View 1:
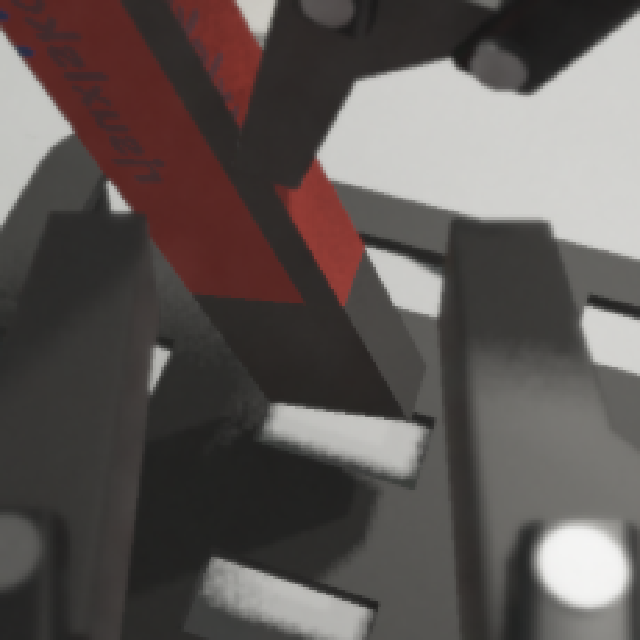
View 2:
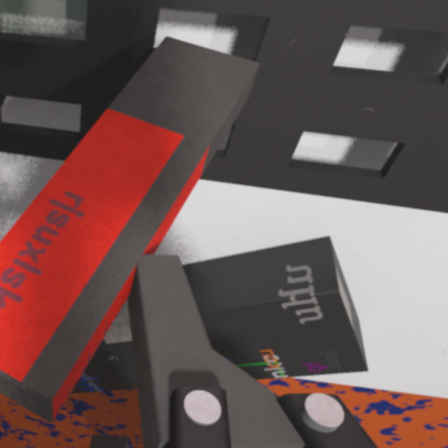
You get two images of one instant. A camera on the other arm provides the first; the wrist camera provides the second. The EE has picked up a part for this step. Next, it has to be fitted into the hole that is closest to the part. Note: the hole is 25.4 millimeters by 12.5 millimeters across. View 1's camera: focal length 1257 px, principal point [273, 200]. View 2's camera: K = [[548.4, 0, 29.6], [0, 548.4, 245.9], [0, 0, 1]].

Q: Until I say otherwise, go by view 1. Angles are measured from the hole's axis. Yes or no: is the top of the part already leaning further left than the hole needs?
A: yes

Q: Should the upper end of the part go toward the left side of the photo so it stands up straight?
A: No

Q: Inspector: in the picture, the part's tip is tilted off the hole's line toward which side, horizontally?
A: Right
